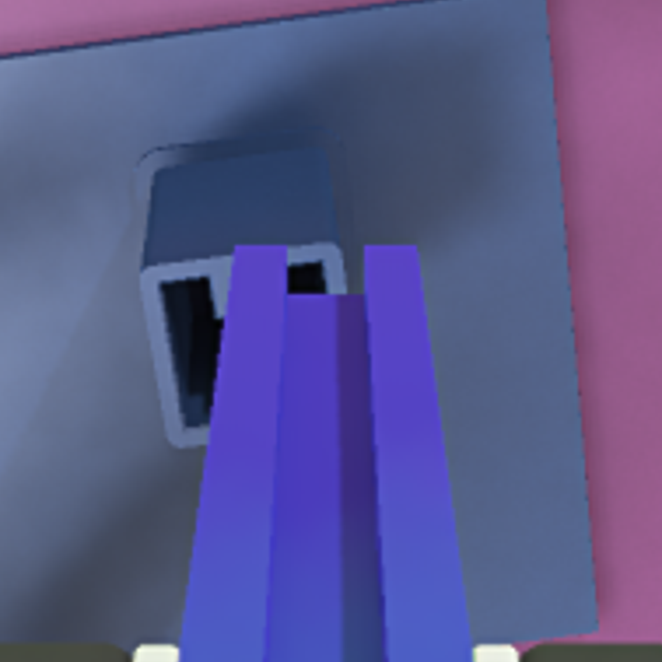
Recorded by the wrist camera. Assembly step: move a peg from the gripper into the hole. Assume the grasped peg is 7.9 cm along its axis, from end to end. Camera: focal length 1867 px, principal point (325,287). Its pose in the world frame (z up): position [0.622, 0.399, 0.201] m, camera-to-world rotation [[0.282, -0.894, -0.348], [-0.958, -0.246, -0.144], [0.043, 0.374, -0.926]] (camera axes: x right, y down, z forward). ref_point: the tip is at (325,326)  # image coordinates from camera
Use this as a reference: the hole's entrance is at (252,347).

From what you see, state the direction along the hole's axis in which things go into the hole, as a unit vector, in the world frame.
[0.00, 0.00, -1.00]

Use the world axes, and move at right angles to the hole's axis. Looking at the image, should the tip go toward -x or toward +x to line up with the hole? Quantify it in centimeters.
-x, 1.12 cm

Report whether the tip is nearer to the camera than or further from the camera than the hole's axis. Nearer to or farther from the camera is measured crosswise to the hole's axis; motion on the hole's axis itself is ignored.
nearer

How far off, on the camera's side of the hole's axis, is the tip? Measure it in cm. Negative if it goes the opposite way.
0.95

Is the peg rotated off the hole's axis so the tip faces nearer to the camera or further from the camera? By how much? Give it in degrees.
further, 1°

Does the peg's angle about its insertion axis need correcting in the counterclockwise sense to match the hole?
Yes.

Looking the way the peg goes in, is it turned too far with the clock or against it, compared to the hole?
With it

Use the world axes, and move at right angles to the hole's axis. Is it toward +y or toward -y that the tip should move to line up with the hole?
+y

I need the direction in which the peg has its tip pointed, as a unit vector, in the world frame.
[-0.01, -0.05, -1.00]

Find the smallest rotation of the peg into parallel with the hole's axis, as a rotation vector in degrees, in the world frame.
[3, 0, 0]
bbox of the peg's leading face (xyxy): [246, 252, 405, 398]
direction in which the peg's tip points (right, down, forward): [0.00, -0.35, 0.94]
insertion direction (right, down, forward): [-0.04, -0.37, 0.93]
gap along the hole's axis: 1.80 cm
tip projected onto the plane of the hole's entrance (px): (317,252)
